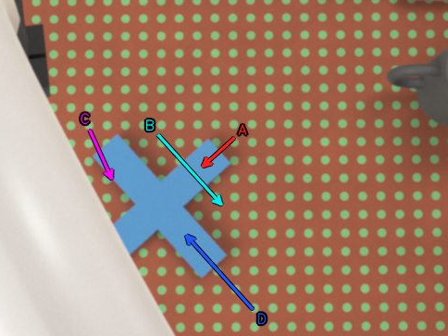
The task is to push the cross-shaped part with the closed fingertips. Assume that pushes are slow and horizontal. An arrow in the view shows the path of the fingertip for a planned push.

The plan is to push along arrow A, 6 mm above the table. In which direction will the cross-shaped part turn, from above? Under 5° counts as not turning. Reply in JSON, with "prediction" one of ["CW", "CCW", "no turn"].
{"prediction": "no turn"}
